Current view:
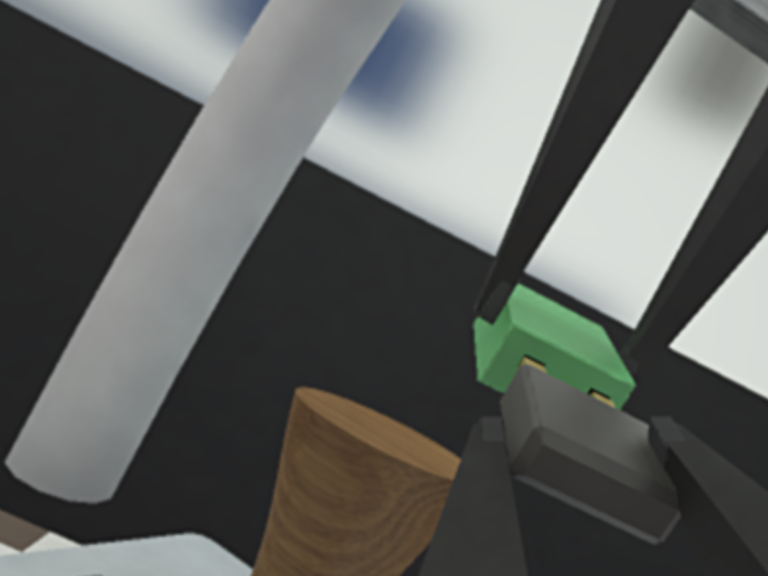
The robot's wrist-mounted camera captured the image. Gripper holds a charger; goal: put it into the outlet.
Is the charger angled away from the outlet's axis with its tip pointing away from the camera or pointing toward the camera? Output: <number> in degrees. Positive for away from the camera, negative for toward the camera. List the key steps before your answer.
Tip at [564, 384]
50 mm back along its center line: [594, 471]
If it were straight, that would be at [595, 470]
The difference has a component of 0.2 px away from the camera
At about 4.1 px/mm, that's 0.2 / 4.1 = 0.0 mm
Its rear end leans asin(0.0 / 50) = 0° that way
So: 0
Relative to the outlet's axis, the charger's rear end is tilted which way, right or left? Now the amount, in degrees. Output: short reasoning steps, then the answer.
Tip at [564, 384]
50 mm back along its center line: [594, 471]
If it were straight, that would be at [595, 470]
The difference has a component of 0.8 px left
At about 4.59 px/mm, that's 0.8 / 4.59 = 0.2 mm
Its rear end leans asin(0.2 / 50) = 0° that way
So: 0 deg
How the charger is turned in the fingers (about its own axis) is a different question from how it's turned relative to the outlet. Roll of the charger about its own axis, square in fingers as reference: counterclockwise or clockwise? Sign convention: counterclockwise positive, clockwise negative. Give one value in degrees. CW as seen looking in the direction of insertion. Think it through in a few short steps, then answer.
Across its tip, its midline runs from [561, 390] to [568, 378]
Square in the fingers, that would run from [564, 391] to [565, 377]
So it's rolled about 28° clockwise
So: -28
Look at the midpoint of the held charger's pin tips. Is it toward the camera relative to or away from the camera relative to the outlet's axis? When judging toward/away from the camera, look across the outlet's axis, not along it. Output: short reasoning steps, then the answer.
Tip at [564, 384], outlet at [564, 382]
Gap along the axis ≈ 8.7 mm
Pushed straight in, it lands at [560, 373]
Its miss has a component of 10.0 px toward the camera
Scale that way ≈ 3.2 px/mm
Offset = 10.0 / 3.2 = 3.1 mm
So: toward
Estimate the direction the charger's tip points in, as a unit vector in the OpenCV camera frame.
[-0.03, -0.28, 0.96]
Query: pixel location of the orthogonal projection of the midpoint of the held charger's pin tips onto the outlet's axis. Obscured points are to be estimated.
[568, 394]
